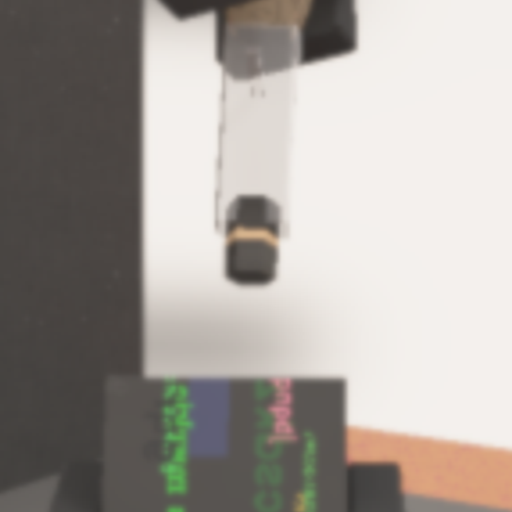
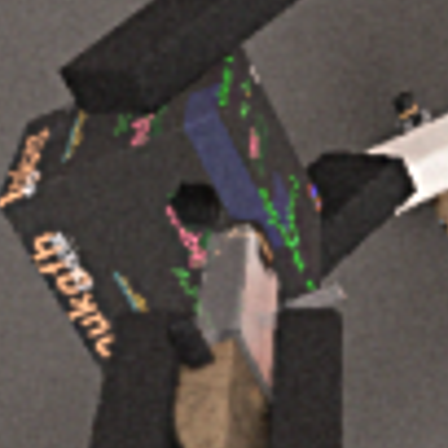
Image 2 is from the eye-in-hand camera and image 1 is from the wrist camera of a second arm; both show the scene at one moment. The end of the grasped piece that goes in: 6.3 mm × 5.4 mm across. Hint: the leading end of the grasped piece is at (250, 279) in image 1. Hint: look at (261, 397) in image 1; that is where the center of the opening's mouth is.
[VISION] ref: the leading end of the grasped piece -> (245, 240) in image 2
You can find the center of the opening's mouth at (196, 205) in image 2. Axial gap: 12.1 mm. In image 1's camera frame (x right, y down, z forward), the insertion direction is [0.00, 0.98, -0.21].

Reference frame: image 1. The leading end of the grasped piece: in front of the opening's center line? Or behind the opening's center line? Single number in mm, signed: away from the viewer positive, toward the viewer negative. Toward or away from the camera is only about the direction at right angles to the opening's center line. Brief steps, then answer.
Image 1: tip at (250, 279), opening at (261, 397)
Image 2: tip at (245, 240), opening at (196, 205)
Let g be the gap along the axis, d the offset away from image 1's camera, and s the offset to the right in image 1
s ≈ -1.5 mm
In image 1 it looks 13.5 mm out along the axis: 0.96 g - 0.29 d = 13.5
In image 2 it looks 6.1 mm across the axis (right is positive): -0.79 d - 0.61 s = 6.1
Solving: g = 12.1 mm, d = -6.6 mm
Final answer: -6.6

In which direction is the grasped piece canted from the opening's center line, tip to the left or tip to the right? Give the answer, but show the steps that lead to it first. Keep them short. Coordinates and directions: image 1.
Tip at (250, 279)
30 mm back along its center line: (262, 37)
If it were straight, that would be at (252, 39)
The difference has a component of 9.1 px to the right
At about 8.42 px/mm, that's 9.1 / 8.42 = 1.1 mm
Its rear end leans asin(1.1 / 30) = 2° that way, so its tip points to the left
Final answer: left

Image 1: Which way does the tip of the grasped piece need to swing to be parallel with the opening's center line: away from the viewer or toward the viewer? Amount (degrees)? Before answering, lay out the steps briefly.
Tip at (250, 279)
30 mm back along its center line: (262, 37)
If it were straight, that would be at (252, 39)
The difference has a component of 3.2 px toward the viewer
At about 4.64 px/mm, that's 3.2 / 4.64 = 0.7 mm
Its rear end leans asin(0.7 / 30) = 1° that way, so its tip points away from the viewer
Final answer: toward, 1°
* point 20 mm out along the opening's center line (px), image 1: (263, 237)
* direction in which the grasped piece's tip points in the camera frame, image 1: [-0.04, 0.98, -0.19]
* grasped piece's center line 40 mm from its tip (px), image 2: (227, 423)
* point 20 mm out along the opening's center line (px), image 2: (183, 286)
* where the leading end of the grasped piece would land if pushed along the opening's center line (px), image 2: (249, 193)
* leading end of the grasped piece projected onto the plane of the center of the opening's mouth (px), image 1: (248, 380)
